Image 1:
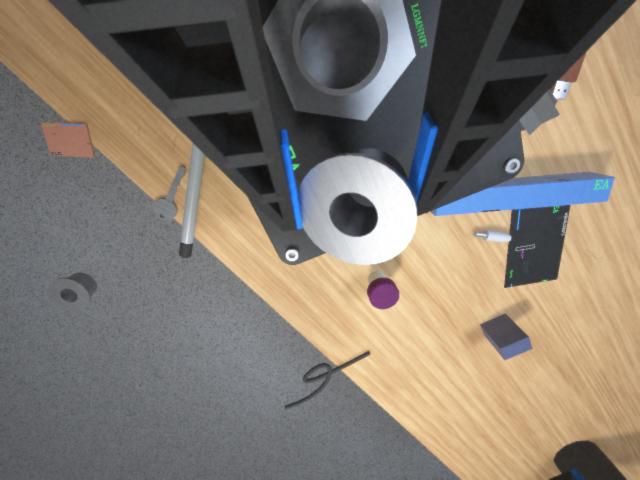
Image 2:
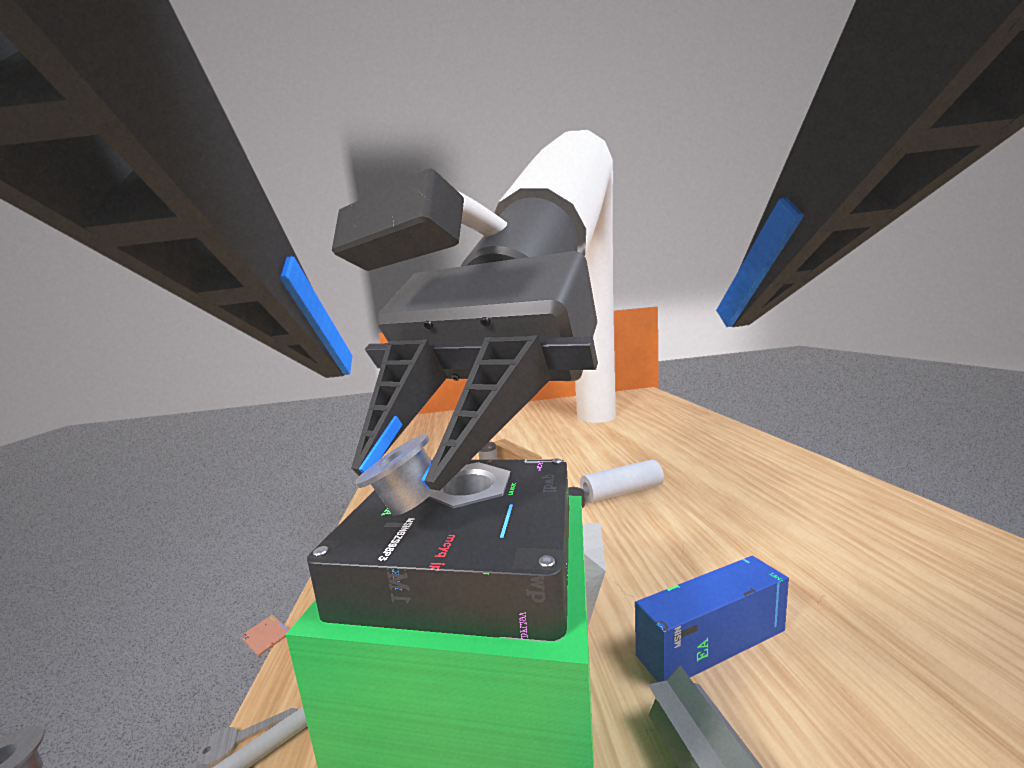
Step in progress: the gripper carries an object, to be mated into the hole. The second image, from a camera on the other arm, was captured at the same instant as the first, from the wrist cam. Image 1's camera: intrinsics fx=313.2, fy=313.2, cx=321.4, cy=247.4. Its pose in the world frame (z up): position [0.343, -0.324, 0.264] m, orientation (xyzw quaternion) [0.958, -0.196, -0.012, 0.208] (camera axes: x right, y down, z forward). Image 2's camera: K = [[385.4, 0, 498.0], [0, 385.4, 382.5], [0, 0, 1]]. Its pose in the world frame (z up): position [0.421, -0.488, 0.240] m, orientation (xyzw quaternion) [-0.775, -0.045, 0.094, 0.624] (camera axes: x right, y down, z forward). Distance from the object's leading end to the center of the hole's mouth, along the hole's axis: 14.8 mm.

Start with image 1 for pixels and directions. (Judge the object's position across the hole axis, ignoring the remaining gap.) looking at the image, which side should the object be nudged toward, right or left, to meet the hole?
left
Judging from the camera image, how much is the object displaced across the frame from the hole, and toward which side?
8.4 mm toward the right
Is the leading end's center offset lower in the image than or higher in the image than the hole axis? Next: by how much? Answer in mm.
Lower, 41.5 mm
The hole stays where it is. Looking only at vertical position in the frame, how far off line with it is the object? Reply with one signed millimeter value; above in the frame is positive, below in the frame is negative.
-41.5 mm
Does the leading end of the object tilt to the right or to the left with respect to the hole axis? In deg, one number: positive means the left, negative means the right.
-23
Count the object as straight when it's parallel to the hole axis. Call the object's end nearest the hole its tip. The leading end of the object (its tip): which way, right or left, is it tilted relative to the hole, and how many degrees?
Right, 23°
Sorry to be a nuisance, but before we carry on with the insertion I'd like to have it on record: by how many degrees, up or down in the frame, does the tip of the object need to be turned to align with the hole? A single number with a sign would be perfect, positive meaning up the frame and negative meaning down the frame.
-12°
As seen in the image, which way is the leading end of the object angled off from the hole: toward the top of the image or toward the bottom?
top
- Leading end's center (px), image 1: (368, 187)
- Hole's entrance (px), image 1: (340, 42)
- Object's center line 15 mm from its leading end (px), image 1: (356, 208)
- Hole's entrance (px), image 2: (467, 481)
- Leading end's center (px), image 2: (417, 494)
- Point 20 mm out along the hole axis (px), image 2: (462, 445)
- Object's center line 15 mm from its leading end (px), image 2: (397, 465)
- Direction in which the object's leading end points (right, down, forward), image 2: [0.52, 0.84, 0.13]
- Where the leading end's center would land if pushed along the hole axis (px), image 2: (422, 527)
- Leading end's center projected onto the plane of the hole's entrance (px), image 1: (360, 177)
